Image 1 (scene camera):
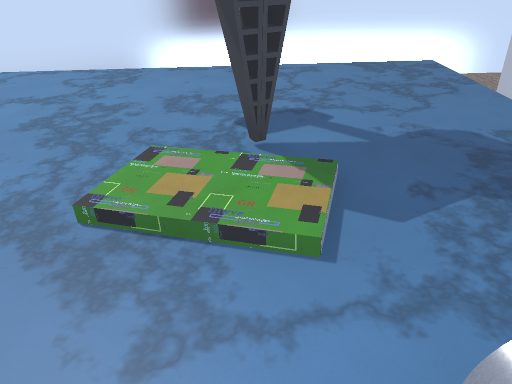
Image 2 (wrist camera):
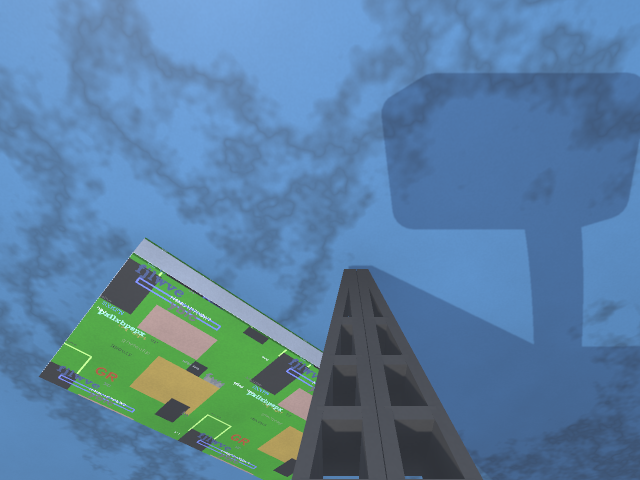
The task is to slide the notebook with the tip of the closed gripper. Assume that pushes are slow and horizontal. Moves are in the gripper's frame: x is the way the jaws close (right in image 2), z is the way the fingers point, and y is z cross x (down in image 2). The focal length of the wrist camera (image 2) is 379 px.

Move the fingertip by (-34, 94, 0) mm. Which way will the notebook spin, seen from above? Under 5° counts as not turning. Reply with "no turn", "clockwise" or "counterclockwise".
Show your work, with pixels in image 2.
The push goes from (355, 280) to (279, 435).
In image 2, it goes mostly down.
The center of mass is at (225, 386).
The push's line passes right of the center of mass.
Pushing down, right of the center of mass, turns it clockwise.
Answer: clockwise

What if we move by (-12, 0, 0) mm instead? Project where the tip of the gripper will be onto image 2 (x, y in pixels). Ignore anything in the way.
(321, 280)

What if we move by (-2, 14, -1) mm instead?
(349, 310)

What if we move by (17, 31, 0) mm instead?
(396, 341)

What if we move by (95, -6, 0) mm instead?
(630, 263)
